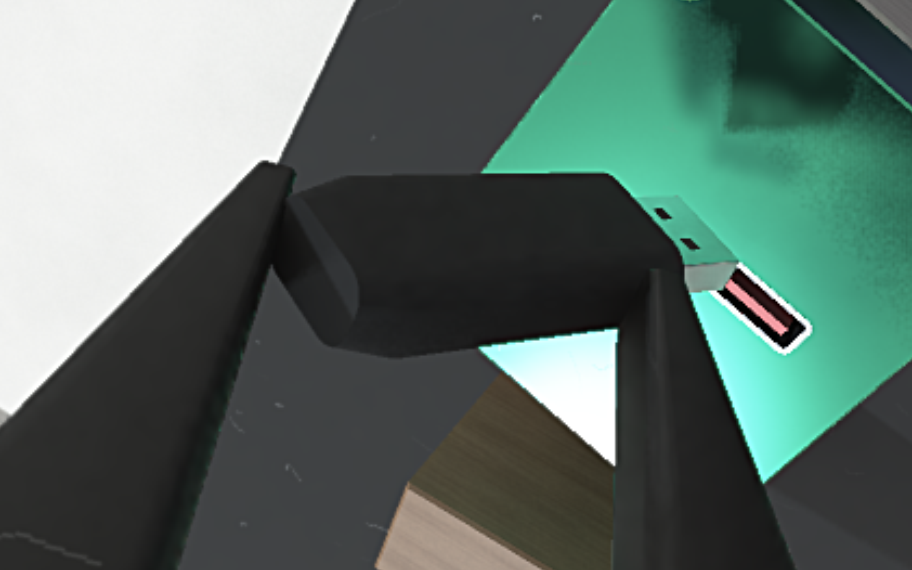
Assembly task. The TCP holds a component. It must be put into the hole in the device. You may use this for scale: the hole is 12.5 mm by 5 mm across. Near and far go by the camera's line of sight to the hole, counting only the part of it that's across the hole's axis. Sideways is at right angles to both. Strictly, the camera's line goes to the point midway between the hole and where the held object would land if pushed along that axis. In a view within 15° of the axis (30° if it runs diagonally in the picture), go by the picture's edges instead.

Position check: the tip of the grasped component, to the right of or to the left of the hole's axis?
Left
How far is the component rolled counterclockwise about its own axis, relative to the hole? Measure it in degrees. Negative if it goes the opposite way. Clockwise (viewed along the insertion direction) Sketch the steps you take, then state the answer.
Across its tip, its midline runs from [691, 256] to [709, 226]
Matched to the hole, that would run from [689, 253] to [712, 230]
So it's rolled about 13° counterclockwise
So: +13
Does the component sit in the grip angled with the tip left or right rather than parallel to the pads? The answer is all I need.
Right
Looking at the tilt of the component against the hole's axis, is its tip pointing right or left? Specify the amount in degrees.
Right, 30 deg
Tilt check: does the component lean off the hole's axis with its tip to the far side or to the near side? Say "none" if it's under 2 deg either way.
Far side
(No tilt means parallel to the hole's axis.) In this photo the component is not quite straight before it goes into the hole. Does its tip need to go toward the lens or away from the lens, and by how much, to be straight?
Toward the lens, 6°
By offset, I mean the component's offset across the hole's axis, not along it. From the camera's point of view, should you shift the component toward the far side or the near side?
The far side
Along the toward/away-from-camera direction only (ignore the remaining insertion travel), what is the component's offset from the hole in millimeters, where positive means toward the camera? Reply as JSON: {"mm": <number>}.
{"mm": 11.1}
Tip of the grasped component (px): [700, 241]
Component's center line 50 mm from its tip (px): [327, 268]
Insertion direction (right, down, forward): [0.35, -0.43, 0.83]
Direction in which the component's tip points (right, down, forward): [0.68, -0.03, 0.73]
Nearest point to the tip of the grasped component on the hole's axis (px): [730, 353]
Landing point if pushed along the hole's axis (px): [731, 199]
